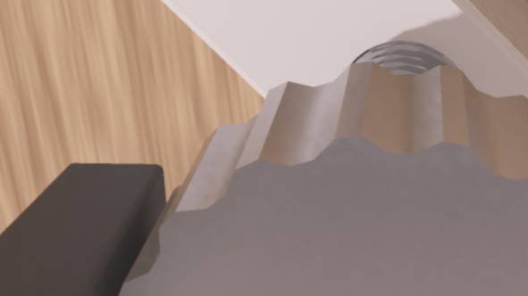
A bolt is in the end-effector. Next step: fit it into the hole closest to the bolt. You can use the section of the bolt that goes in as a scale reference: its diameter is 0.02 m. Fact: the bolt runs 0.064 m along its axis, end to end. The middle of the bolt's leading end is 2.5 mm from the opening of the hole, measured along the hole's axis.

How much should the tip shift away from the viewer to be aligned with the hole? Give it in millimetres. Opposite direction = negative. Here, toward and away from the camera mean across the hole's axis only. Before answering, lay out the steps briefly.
Tip at (403, 102), hole at (403, 103)
Gap along the axis ≈ 2.5 mm
Pushed straight in, it lands at (404, 95)
Its miss has a component of 7.6 px toward the viewer
Scale that way ≈ 6.0 px/mm
Offset = 7.6 / 6.0 = 1.3 mm
Answer: +1.3
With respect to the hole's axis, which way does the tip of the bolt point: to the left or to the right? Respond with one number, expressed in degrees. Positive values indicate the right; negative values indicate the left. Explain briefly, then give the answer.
Tip at (403, 102)
30 mm back along its center line: (397, 198)
If it were straight, that would be at (380, 198)
The difference has a component of 17.5 px to the right
At about 8.35 px/mm, that's 17.5 / 8.35 = 2.1 mm
Its tail end leans asin(2.1 / 30) = 4° that way, so its tip points to the left
Answer: -4
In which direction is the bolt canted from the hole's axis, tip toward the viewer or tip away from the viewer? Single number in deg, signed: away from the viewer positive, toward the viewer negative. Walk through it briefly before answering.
Tip at (403, 102)
30 mm back along its center line: (397, 198)
If it were straight, that would be at (380, 198)
The difference has a component of 3.4 px toward the viewer
At about 7.36 px/mm, that's 3.4 / 7.36 = 0.5 mm
Its tail end leans asin(0.5 / 30) = 1° that way, so its tip points away from the viewer
Answer: +1
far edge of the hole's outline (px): (389, 161)
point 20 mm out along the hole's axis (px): (389, 161)
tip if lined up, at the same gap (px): (402, 109)
